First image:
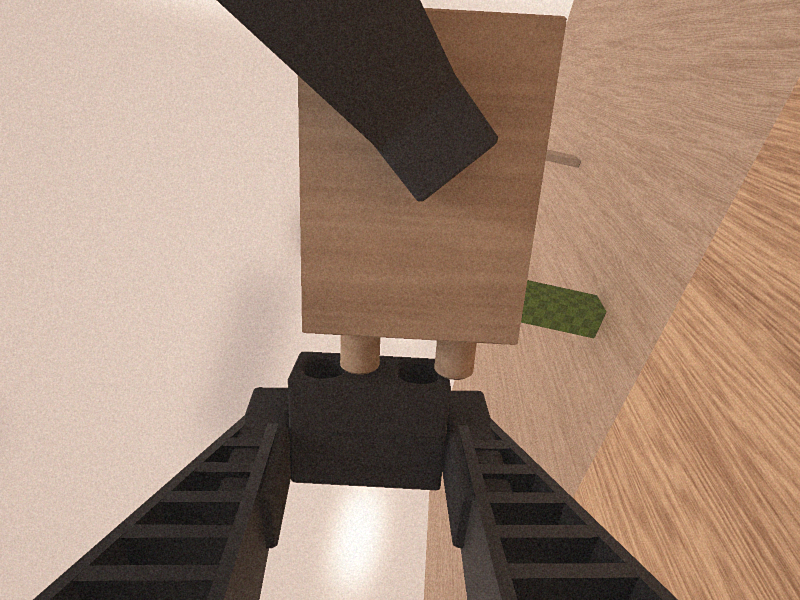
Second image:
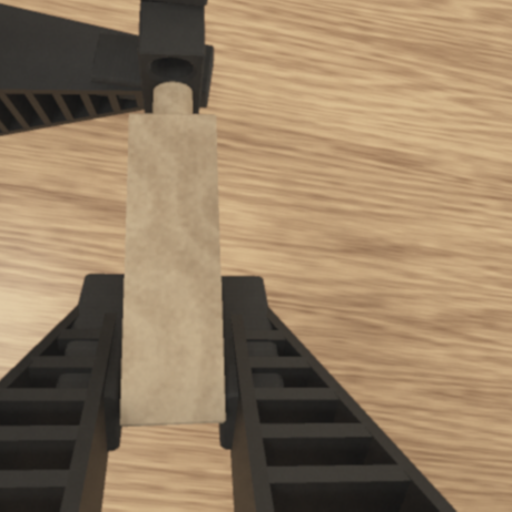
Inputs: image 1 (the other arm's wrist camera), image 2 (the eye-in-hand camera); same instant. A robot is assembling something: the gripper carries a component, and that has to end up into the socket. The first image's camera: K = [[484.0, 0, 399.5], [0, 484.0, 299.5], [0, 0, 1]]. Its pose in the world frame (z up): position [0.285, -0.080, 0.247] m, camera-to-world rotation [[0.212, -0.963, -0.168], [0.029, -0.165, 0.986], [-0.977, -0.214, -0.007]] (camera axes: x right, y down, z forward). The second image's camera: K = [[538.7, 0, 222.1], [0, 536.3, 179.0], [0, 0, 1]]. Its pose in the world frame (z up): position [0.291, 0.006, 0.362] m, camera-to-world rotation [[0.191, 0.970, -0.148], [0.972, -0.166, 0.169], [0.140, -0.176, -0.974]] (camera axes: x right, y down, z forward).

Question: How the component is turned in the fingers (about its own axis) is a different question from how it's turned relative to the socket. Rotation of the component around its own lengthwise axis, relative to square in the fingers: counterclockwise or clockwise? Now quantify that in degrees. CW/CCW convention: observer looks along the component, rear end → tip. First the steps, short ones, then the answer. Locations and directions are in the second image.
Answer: Across its tip, its midline runs from (155, 109) to (189, 110)
Square in the fingers, that would run from (155, 109) to (189, 110)
So it's rolled about 0°
Answer: 0°
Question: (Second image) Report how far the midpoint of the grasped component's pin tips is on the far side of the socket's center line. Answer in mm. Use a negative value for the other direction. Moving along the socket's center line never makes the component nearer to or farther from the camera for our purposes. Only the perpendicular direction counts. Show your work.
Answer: The second image: tip at (172, 110), socket at (171, 94)
The first image: tip at (406, 369), socket at (371, 368)
Let g be the gap along the axis, d the offset away from the second image's camera, and s the offset to the right in the second image
s ≈ 0.3 mm
In the second image it looks 3.6 mm out along the axis: 0.88 g + 0.47 d = 3.6
In the first image it looks 7.4 mm across the axis (right is positive): 1.0 d + 0.07 s = 7.4
Solving: g = 0.1 mm, d = 7.4 mm
Answer: 7.4
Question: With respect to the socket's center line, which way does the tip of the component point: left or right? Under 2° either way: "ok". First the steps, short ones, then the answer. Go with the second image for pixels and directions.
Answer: Tip at (172, 110)
50 mm back along its center line: (173, 334)
If it were straight, that would be at (168, 334)
The difference has a component of 4.6 px right
At about 5.0 px/mm, that's 4.6 / 5.0 = 0.9 mm
Its rear end leans asin(0.9 / 50) = 1° that way, so its tip points left
Answer: ok
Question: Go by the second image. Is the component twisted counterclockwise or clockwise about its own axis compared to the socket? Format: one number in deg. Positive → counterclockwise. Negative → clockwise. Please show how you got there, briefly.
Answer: Across its tip, its midline runs from (155, 109) to (189, 110)
Matched to the socket, that would run from (155, 109) to (189, 110)
So it's rolled about 0°
Answer: 0
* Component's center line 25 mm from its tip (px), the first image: (414, 253)
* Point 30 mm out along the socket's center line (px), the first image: (376, 227)
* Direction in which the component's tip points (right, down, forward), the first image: [-0.05, 0.94, 0.34]
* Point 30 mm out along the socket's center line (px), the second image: (169, 227)
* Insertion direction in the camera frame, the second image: [-0.01, -0.95, 0.32]
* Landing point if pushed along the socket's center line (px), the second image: (172, 109)
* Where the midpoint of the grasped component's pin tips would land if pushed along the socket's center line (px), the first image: (406, 369)
